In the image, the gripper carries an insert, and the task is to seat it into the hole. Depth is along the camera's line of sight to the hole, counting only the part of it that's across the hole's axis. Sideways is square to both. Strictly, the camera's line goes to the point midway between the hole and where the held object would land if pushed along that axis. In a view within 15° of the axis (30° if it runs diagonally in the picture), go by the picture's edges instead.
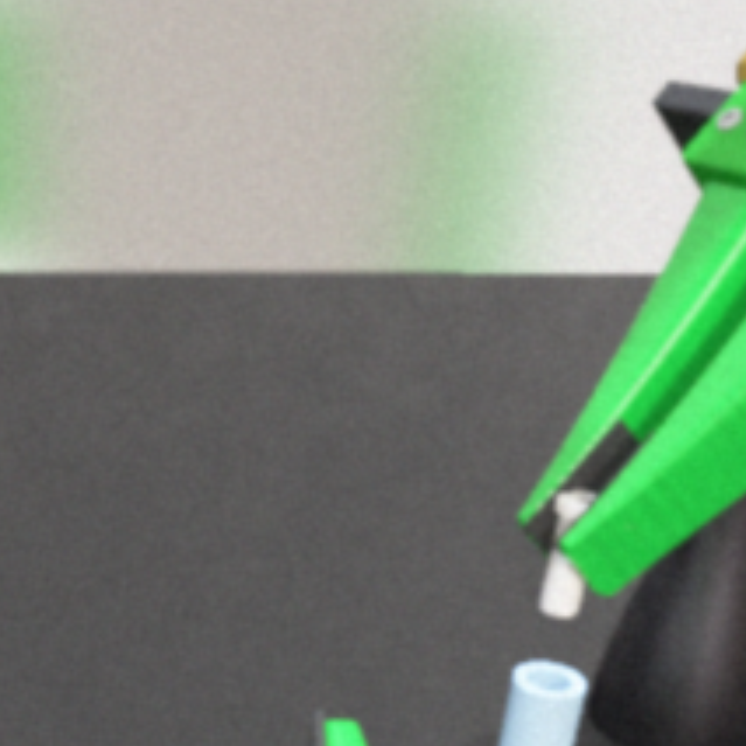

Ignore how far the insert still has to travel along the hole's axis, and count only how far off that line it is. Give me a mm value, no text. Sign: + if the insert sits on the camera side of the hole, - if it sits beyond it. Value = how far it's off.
-17.4
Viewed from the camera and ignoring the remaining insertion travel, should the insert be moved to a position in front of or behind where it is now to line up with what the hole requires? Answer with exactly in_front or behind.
in_front
